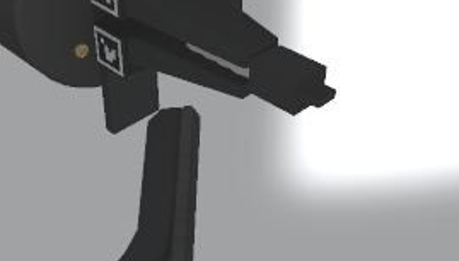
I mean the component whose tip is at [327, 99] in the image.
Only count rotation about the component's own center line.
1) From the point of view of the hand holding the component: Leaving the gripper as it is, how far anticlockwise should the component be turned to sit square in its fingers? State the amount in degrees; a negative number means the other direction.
-5
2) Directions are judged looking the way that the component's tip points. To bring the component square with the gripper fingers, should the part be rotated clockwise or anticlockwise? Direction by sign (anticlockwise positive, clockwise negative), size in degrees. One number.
-5
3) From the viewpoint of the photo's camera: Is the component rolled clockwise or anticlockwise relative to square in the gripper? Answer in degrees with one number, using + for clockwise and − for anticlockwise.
5
